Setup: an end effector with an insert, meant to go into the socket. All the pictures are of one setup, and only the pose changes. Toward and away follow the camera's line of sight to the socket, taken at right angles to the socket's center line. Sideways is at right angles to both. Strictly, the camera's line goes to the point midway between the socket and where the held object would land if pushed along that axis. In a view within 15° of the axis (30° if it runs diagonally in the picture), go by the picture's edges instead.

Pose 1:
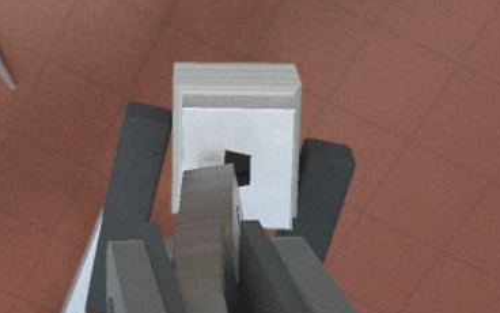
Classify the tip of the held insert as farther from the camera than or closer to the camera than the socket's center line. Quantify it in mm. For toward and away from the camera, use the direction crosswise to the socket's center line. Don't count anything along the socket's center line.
farther, 0.3 mm
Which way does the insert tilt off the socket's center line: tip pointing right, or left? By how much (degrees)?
right, 2 degrees
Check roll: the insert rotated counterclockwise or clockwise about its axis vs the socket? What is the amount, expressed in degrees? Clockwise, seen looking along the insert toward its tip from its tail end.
counterclockwise, 12 degrees
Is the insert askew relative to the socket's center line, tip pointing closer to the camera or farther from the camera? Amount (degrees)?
closer, 1 degree
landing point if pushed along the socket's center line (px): (213, 173)

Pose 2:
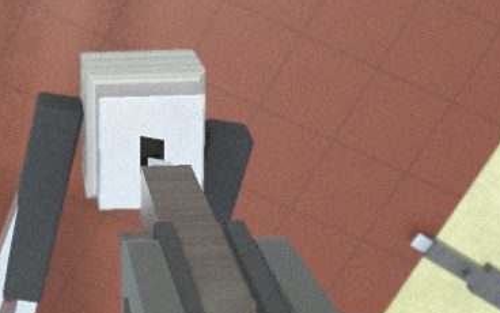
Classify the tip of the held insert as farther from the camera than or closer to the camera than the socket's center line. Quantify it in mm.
0.0 mm
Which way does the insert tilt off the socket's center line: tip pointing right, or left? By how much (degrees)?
0 degrees
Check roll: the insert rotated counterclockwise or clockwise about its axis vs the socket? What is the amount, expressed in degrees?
0 degrees
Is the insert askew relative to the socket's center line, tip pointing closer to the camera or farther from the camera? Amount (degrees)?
0 degrees
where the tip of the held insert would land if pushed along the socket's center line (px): (152, 154)

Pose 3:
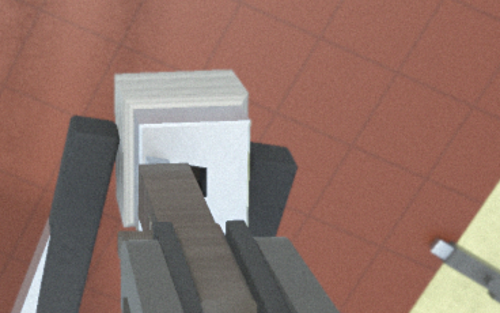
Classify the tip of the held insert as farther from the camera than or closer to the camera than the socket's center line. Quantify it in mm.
closer, 3.8 mm
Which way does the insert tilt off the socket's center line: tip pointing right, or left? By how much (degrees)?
0 degrees
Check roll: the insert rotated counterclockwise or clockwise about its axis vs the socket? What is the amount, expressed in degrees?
0 degrees
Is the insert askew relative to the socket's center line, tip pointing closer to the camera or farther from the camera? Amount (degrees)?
closer, 1 degree
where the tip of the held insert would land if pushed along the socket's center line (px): (156, 172)

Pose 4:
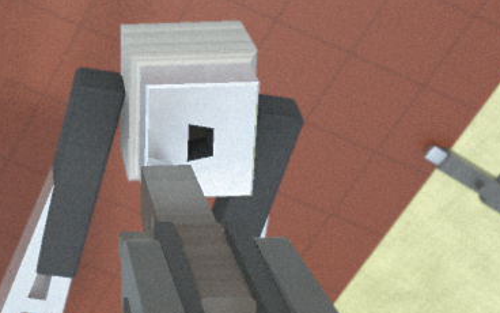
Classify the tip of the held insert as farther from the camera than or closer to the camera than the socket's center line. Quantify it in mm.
farther, 2.4 mm
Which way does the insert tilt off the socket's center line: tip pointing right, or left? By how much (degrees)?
left, 2 degrees
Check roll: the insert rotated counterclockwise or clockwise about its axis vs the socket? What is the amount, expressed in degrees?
0 degrees
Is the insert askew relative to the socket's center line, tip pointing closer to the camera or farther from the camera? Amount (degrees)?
farther, 6 degrees
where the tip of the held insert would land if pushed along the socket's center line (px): (158, 170)

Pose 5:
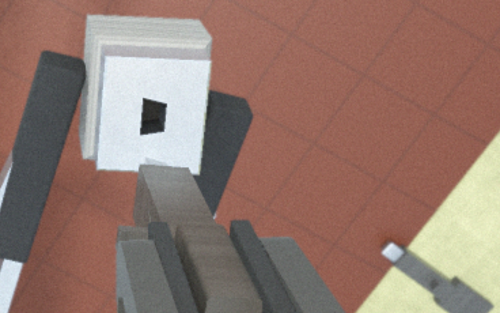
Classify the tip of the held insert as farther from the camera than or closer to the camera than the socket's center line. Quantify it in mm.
farther, 5.1 mm
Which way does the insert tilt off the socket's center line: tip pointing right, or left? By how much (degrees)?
left, 1 degree
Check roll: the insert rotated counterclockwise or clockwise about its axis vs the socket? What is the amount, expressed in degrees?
clockwise, 2 degrees
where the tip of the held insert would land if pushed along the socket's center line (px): (145, 152)
